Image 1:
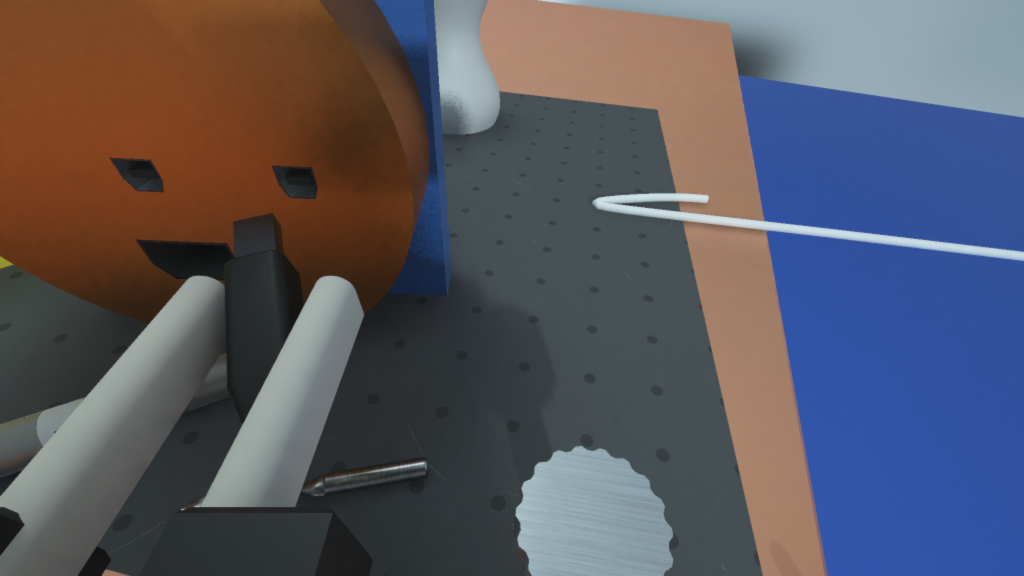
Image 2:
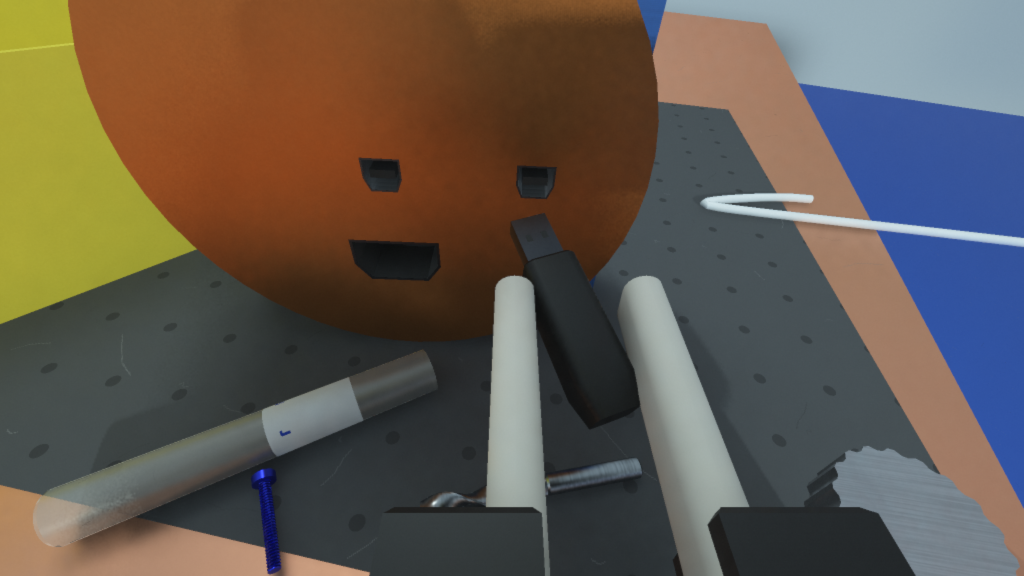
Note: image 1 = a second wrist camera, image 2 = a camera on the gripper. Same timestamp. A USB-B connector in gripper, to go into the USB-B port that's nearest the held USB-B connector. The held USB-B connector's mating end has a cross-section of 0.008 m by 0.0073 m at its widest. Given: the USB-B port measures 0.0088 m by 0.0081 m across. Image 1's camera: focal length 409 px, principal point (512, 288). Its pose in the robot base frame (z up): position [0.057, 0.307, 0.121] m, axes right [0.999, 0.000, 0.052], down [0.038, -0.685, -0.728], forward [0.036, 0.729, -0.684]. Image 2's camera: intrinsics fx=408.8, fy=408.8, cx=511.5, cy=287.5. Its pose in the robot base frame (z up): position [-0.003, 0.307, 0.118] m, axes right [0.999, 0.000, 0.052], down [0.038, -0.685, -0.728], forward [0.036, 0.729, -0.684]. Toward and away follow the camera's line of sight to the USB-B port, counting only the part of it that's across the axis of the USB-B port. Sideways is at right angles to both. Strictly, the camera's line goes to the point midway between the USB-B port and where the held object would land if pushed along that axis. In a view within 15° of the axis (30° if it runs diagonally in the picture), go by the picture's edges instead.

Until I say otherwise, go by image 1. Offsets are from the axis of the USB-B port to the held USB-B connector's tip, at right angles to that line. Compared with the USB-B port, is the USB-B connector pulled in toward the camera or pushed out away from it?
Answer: Pushed out
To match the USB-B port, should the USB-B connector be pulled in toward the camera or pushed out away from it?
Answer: Pulled in
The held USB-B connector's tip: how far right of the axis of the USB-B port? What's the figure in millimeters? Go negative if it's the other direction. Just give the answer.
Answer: -0.5
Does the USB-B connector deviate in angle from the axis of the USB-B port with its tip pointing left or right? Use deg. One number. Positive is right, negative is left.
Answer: -26
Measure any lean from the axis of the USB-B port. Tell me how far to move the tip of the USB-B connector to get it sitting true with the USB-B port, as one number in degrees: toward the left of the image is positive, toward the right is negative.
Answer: -26°
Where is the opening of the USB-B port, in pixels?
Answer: (297, 182)
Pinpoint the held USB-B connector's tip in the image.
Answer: (260, 226)
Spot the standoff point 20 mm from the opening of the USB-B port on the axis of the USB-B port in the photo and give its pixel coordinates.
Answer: (262, 228)
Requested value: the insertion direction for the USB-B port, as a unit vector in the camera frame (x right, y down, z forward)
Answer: [0.00, -0.69, 0.73]
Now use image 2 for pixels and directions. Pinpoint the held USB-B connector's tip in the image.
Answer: (526, 226)
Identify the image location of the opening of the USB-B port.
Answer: (535, 182)
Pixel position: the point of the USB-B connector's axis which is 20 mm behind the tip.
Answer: (560, 300)
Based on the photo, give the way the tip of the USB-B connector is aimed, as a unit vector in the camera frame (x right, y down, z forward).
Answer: [-0.34, -0.83, 0.45]
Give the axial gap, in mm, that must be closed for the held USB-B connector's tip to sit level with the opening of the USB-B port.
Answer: 16.4 mm
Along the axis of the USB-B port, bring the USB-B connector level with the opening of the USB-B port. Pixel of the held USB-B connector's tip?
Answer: (524, 189)
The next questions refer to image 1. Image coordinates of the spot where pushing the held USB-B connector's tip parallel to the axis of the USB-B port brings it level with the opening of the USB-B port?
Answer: (289, 189)
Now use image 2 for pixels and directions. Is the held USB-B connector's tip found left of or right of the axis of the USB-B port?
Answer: Left
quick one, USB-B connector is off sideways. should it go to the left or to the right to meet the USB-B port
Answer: to the right
